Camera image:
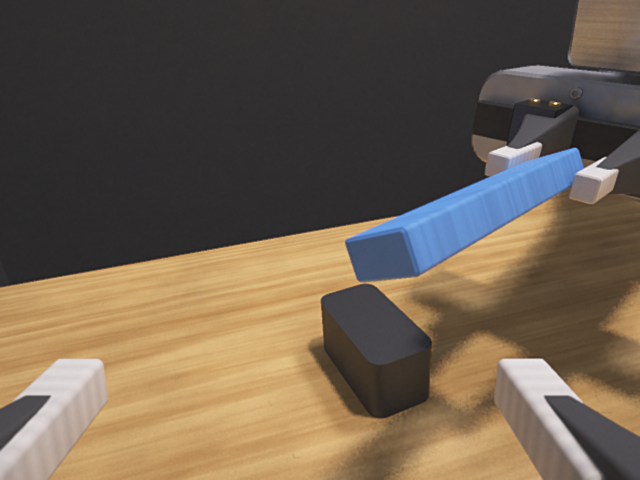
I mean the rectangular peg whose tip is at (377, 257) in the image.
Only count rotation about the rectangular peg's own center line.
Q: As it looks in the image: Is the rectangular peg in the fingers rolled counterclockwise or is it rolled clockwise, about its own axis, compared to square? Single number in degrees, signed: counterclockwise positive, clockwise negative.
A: 29
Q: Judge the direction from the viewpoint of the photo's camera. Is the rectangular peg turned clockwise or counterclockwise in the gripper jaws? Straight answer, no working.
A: counterclockwise
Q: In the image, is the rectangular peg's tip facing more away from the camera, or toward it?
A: toward
